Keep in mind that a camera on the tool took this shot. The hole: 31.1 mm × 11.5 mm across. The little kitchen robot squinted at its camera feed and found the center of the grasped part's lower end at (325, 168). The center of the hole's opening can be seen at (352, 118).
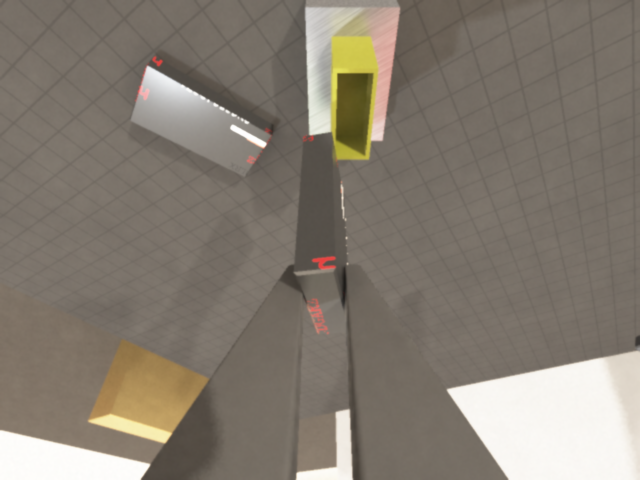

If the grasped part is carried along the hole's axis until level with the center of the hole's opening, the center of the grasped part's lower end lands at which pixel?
(325, 155)
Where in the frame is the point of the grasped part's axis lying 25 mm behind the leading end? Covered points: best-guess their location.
(325, 216)
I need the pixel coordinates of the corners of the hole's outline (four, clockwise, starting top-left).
(337, 72), (373, 72), (365, 156), (335, 156)
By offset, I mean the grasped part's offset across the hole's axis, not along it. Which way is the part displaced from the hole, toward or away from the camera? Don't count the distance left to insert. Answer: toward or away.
away
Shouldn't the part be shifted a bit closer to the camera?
Yes
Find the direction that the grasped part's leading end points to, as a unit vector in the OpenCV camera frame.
[0.00, -0.73, 0.68]
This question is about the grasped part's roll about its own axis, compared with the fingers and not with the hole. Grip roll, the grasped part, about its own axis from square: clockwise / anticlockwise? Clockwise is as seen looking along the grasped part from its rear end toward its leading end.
Anticlockwise
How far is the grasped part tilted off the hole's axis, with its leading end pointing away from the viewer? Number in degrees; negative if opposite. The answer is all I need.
0
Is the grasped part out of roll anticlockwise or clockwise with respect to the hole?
Anticlockwise
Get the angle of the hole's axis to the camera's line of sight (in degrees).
29°
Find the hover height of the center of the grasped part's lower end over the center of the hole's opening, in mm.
8.0 mm
